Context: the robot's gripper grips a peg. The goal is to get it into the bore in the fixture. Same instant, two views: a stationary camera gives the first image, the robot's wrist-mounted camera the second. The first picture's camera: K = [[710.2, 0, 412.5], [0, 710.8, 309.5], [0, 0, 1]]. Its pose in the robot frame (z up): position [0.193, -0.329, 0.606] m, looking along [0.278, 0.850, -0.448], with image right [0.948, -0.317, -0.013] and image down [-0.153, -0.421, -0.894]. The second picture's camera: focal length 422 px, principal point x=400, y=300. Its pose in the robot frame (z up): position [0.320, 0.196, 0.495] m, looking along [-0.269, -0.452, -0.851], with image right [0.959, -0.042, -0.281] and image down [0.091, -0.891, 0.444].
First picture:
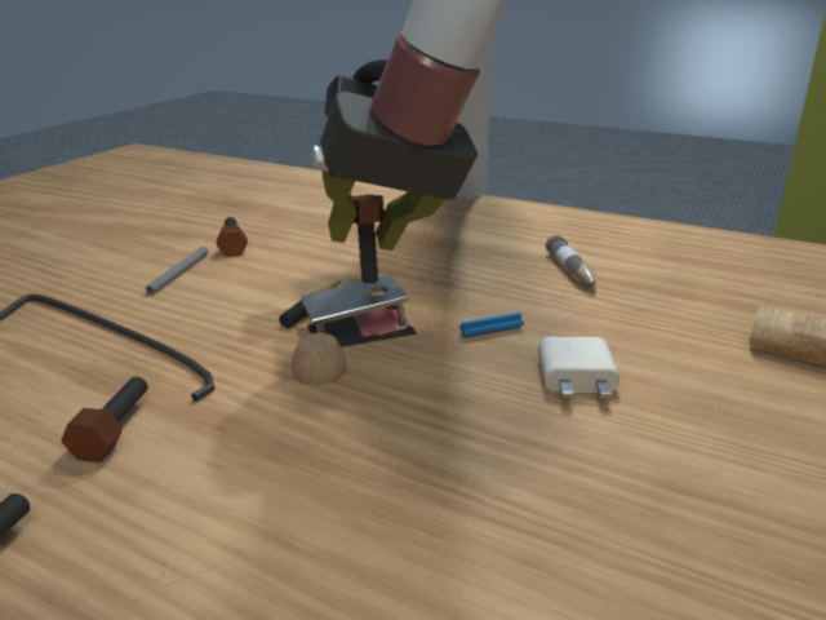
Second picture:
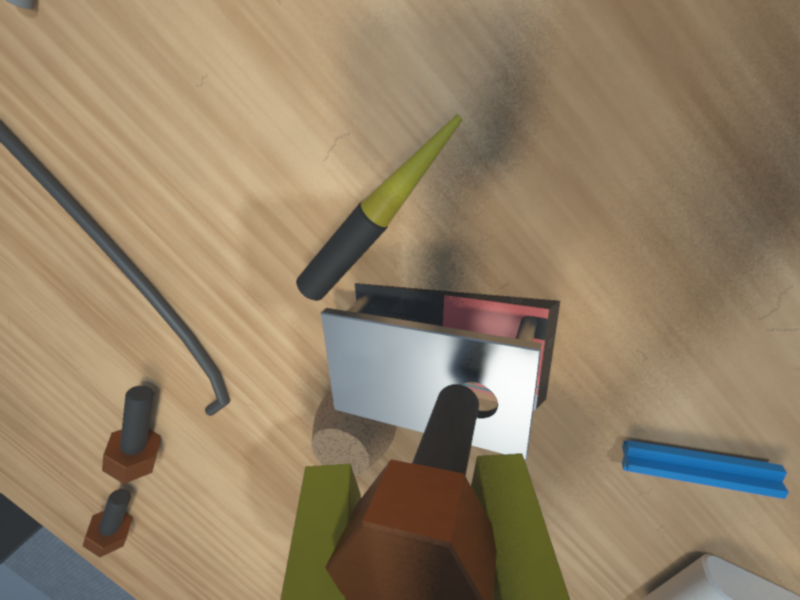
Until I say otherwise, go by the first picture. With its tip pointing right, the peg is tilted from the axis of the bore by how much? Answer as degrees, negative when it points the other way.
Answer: -4

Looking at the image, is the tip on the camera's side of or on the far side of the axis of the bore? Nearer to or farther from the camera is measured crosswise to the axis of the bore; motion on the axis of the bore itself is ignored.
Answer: Far side

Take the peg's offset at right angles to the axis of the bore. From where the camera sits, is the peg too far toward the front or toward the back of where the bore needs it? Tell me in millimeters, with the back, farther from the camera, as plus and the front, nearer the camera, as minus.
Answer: +3.2 mm

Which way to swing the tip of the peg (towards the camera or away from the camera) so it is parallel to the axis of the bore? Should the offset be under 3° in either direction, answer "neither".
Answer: Away

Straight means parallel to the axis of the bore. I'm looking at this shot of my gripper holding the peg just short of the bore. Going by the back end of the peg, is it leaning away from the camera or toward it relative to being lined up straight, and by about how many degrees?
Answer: Away from the camera, 11°

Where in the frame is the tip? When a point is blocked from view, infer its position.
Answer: x=370, y=282

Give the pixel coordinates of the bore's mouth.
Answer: x=378, y=290

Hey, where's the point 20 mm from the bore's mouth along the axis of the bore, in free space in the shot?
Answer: x=374, y=265

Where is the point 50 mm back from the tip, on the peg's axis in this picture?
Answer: x=364, y=211

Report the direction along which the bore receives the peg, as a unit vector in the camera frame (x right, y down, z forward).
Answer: [0.11, 0.87, 0.47]

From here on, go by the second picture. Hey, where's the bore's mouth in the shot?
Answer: x=476, y=401

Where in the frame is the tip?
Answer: x=458, y=400

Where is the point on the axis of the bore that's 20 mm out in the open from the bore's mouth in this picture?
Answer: x=458, y=448

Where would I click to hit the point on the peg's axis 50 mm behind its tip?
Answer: x=417, y=542

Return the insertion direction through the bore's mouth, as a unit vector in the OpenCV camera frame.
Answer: [0.38, -0.43, 0.82]

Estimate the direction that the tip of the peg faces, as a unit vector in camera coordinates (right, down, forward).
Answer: [0.27, -0.29, 0.92]

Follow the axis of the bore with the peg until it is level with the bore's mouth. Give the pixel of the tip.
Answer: x=464, y=387

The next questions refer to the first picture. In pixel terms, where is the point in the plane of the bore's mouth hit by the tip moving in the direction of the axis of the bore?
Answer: x=371, y=289
